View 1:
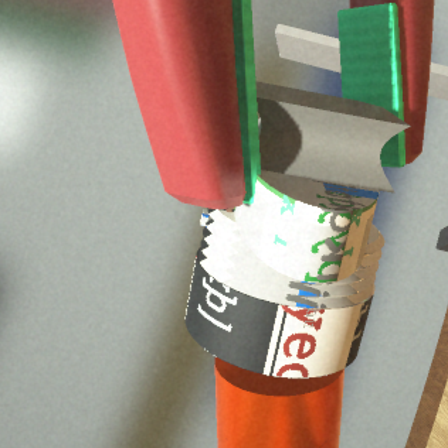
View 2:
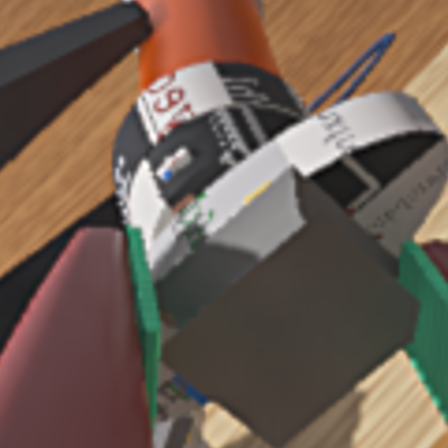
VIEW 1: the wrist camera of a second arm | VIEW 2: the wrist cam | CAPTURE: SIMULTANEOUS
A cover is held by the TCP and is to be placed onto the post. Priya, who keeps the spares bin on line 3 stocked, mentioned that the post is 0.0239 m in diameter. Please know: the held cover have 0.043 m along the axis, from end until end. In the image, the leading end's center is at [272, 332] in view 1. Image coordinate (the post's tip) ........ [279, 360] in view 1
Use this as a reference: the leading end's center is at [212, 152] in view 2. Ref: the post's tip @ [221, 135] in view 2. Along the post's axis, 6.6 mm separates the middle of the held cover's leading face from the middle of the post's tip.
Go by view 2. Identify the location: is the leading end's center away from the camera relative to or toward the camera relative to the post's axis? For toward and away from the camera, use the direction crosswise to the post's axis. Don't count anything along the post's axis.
toward
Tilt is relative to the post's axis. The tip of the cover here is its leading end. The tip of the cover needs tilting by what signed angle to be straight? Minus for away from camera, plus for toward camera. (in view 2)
-7.6°
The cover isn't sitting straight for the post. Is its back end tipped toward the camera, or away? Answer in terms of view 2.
Away
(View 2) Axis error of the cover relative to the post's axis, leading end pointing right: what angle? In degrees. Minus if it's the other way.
-7.6
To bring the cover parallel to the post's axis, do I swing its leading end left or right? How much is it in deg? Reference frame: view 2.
right, 7.6°
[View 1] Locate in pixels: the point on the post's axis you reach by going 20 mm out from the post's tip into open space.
[281, 263]
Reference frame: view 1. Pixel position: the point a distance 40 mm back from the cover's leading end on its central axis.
[318, 117]
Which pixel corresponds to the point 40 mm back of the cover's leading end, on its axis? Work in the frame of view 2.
[290, 321]
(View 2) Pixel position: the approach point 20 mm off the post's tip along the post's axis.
[234, 195]
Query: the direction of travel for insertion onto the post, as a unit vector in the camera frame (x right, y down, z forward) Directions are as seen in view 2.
[0.02, -0.32, 0.95]
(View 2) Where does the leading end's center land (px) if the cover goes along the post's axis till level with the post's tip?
[209, 133]
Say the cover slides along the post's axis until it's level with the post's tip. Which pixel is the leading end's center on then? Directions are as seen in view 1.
[271, 363]
